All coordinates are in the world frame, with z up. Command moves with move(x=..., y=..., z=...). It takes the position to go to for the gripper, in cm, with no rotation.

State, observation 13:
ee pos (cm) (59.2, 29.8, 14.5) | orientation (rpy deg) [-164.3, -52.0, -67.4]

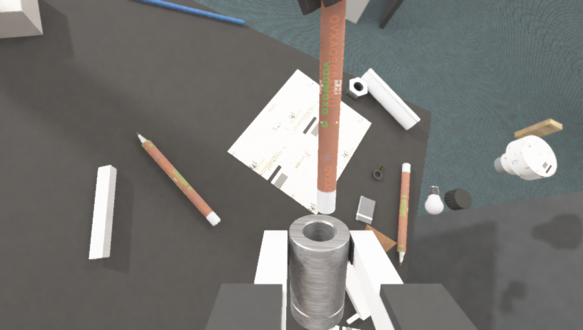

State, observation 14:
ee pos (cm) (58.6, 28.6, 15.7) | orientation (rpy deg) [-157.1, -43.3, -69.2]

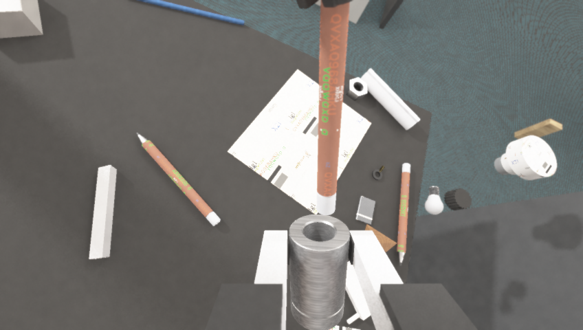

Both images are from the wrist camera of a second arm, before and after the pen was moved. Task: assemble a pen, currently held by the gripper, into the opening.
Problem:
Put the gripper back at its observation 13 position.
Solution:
move(x=59.2, y=29.8, z=14.5)
